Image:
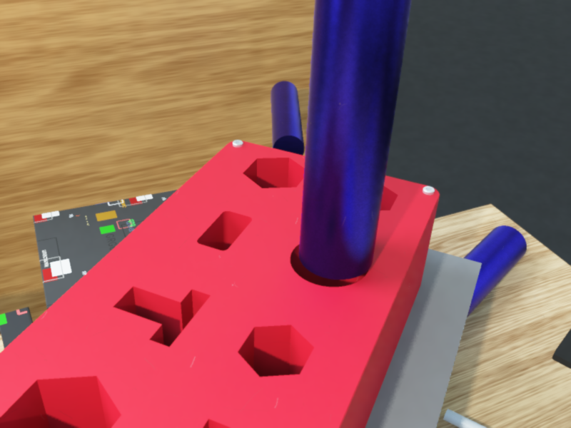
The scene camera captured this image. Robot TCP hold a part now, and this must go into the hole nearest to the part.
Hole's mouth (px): (329, 260)
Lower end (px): (335, 255)
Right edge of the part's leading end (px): (372, 259)
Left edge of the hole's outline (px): (290, 256)
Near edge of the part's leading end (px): (333, 279)
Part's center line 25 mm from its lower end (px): (341, 203)
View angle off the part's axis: 52°
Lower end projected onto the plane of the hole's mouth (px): (335, 259)
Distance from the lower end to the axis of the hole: 2.3 mm
